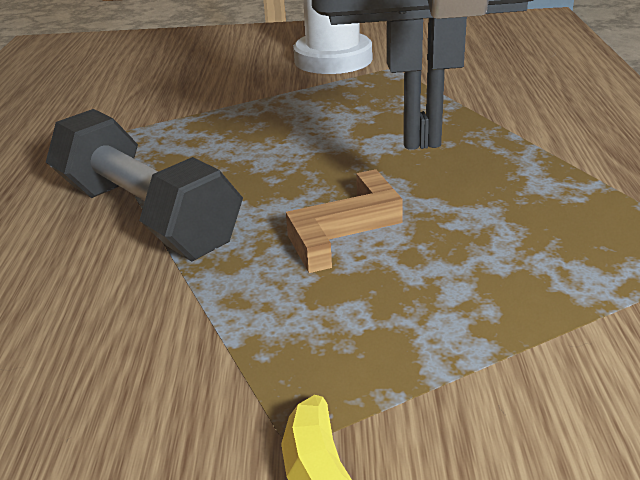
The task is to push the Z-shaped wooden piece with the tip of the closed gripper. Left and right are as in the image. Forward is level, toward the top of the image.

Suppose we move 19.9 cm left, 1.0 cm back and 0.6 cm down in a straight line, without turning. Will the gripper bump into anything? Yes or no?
Yes
